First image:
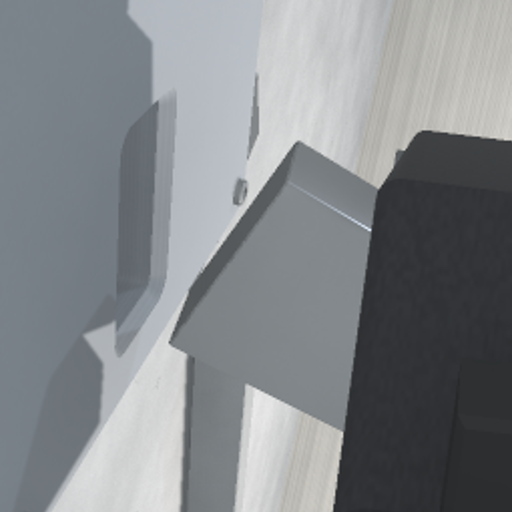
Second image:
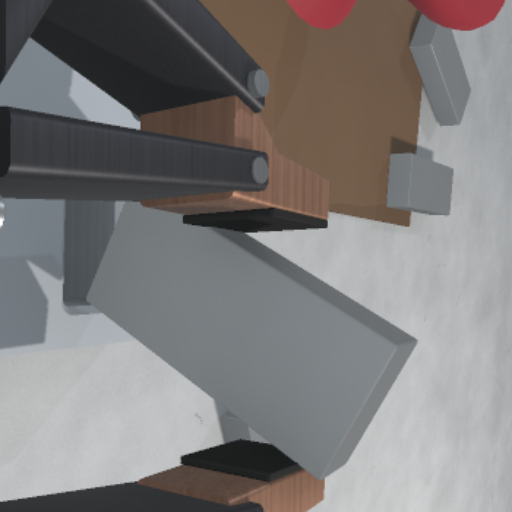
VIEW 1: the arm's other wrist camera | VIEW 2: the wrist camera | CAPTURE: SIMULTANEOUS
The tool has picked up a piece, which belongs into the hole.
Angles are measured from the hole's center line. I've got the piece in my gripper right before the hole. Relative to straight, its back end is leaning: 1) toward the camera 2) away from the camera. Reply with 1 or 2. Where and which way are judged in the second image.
2
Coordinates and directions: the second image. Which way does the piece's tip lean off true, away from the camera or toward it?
Toward
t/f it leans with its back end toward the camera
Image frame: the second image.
false
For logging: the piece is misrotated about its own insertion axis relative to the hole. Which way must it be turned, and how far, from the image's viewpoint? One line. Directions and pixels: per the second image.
counterclockwise 2.7 degrees
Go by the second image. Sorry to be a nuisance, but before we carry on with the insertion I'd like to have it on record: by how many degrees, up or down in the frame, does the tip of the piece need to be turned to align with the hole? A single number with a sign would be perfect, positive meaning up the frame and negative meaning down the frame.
-25.0°
